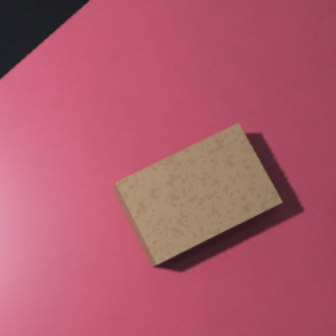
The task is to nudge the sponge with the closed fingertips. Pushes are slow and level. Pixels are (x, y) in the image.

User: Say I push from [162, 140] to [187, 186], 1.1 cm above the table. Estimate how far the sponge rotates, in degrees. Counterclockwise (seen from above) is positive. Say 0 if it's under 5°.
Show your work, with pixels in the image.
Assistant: In the image, it goes mostly down.
The center of mass is at [194, 195].
The push's line passes through the center of mass.
Pushing down, through the center of mass, slides it with almost no turn.
Answer: 0
